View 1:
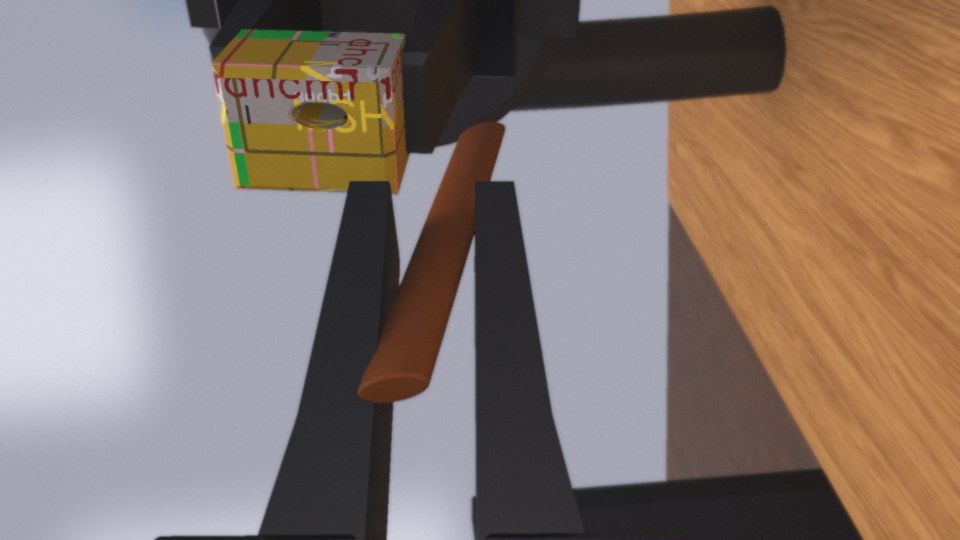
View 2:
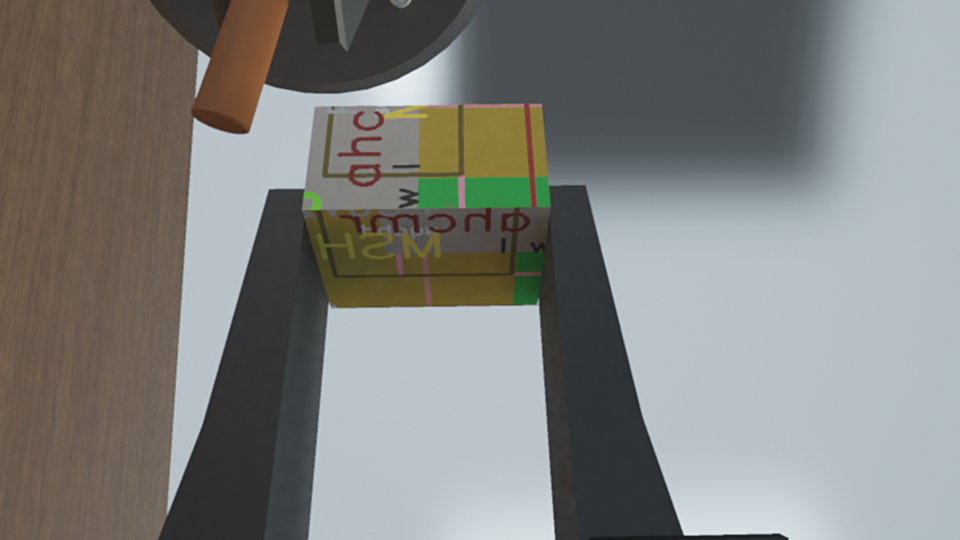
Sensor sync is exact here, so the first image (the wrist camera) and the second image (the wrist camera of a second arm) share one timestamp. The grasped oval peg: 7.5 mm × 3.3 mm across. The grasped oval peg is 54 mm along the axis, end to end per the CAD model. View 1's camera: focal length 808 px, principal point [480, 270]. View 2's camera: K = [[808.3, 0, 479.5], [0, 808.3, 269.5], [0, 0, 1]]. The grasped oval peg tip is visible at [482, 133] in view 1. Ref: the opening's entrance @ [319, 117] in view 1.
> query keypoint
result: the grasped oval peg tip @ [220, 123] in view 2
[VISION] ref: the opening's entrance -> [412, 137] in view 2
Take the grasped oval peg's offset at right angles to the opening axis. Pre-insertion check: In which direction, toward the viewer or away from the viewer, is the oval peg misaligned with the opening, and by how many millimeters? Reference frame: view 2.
Away from the viewer, 6.1 mm

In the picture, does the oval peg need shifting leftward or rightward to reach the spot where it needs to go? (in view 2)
It needs shifting rightward.

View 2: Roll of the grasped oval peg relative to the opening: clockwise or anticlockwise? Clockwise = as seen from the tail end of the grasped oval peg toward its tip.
Anticlockwise

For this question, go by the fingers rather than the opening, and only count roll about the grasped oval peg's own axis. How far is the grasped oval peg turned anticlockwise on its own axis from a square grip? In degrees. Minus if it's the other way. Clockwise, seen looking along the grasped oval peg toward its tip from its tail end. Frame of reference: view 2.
+24

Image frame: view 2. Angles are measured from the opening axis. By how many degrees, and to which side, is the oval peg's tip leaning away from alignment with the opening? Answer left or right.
5 degrees, left

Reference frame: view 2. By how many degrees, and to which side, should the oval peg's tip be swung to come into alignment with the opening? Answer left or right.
5 degrees, right
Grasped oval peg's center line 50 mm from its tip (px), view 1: [402, 362]
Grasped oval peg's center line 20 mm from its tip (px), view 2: [254, 18]
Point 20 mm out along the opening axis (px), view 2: [415, 29]
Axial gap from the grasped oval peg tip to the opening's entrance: 3.1 mm
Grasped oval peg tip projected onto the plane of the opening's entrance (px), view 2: [216, 141]
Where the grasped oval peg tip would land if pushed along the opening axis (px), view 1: [483, 124]

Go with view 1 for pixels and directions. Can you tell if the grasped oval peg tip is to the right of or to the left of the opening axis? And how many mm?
Right, 23.2 mm

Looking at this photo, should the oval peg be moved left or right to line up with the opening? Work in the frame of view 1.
It should be moved left.
